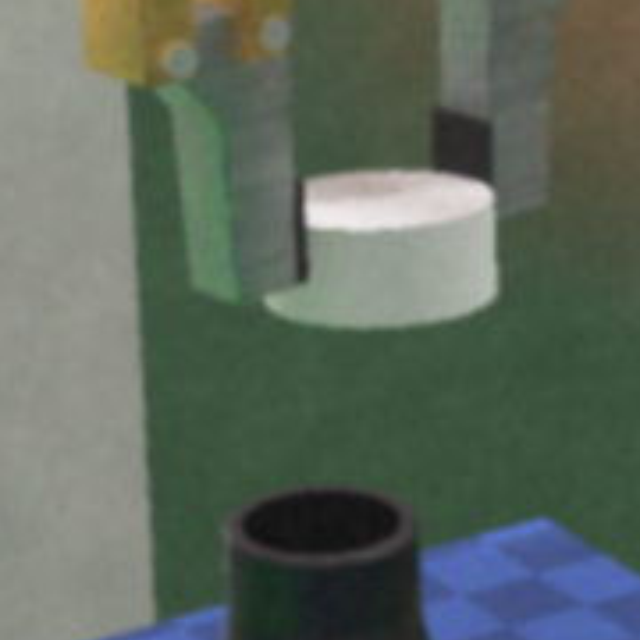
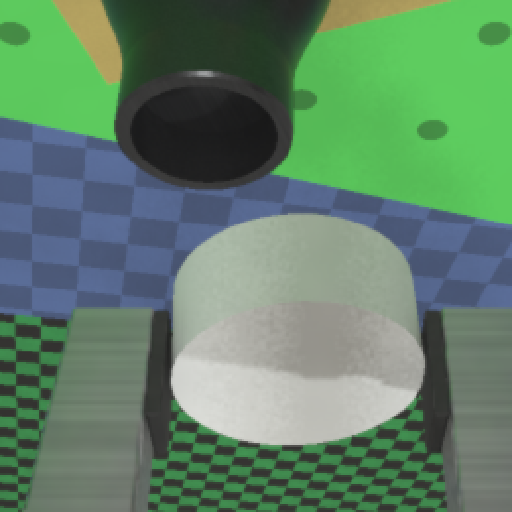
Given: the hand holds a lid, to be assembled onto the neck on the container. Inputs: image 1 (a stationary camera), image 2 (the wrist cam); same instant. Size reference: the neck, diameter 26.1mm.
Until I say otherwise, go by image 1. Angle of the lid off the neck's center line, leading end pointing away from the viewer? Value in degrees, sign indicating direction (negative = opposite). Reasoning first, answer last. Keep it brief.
If it were straight, the lid would be seen about 69° from end-on
It's seen about 75° from end-on
Its back end leans 75 - 69 = 6° away from the viewer, so its leading end points toward the viewer
=> -6
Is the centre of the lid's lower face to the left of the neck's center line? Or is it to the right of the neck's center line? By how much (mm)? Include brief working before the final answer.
Leading end at [380, 296], neck at [321, 522]
Gap along the axis ≈ 27.9 mm
Pushed straight on, it lands at [386, 491]
Its miss has a component of 66.8 px to the right
Scale that way ≈ 7.52 px/mm
Offset = 66.8 / 7.52 = 8.9 mm
=> Right, 8.9 mm
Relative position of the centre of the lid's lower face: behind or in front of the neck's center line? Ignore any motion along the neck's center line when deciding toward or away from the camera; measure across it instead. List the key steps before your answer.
Image 1: leading end at [380, 296], neck at [321, 522]
Image 2: leading end at [293, 291], neck at [204, 136]
Let g be the gap along the axis, d the offset away from image 1's camera, and s the offset to the right in image 1
s ≈ 8.9 mm
In image 1 it looks 29.3 mm out along the axis: 0.92 g + 0.4 d = 29.3
In image 2 it looks 18.9 mm out along the axis: 0.75 g - 0.55 d + 0.37 s = 18.9
Solving: g = 27.7 mm, d = 9.4 mm
=> Behind
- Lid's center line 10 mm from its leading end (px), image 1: [377, 223]
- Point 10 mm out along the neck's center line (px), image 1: [318, 452]
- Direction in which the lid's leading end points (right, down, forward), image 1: [0.05, 0.97, 0.24]
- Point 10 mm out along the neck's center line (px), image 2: [200, 190]
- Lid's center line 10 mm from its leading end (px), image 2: [297, 356]
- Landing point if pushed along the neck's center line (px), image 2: [293, 129]
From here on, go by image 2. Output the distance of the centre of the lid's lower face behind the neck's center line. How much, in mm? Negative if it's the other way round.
-2.3
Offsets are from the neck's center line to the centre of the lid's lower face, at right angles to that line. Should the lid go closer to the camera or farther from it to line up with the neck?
Farther
